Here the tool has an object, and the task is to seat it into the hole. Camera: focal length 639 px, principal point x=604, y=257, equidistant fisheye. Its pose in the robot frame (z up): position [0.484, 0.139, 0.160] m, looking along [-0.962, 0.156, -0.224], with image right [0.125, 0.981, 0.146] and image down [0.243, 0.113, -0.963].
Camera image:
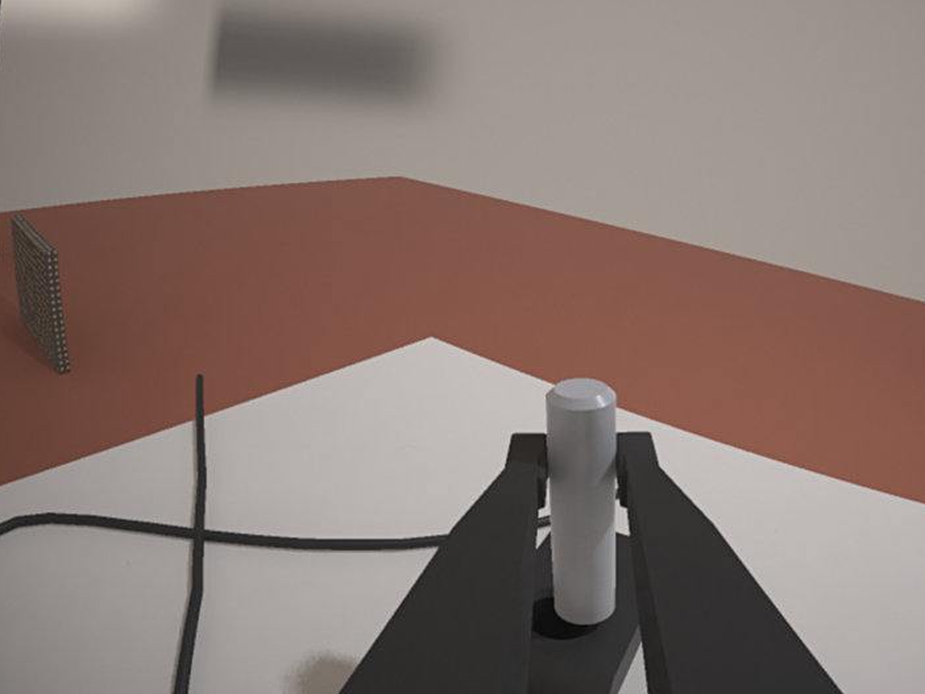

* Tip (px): x=584, y=610
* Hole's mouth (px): x=558, y=612
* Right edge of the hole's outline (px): x=589, y=618
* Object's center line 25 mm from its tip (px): x=583, y=539
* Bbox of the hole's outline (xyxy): [527, 592, 589, 635]
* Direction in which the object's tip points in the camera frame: [0.00, 0.98, 0.18]
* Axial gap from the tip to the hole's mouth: 2.0 mm
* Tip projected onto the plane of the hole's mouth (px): x=583, y=614
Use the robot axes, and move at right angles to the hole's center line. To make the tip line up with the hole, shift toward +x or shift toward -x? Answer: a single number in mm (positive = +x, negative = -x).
-0.5
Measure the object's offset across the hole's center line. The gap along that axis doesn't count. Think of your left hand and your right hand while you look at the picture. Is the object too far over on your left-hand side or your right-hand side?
It's too far over on the right-hand side.
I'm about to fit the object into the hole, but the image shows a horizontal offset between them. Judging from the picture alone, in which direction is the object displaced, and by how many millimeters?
Right, 7.0 mm.
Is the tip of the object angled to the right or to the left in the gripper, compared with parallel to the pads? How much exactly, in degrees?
0.0 deg
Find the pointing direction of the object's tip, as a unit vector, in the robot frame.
[0.07, 0.14, -0.99]
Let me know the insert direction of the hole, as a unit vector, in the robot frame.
[0.00, 0.00, -1.00]
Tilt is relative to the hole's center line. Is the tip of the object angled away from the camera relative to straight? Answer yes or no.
no
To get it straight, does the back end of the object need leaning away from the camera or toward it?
Toward the camera
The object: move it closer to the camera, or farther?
Closer
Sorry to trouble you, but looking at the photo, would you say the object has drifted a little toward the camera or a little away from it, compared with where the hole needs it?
away
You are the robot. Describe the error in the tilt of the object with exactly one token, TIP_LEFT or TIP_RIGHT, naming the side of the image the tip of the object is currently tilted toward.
TIP_RIGHT
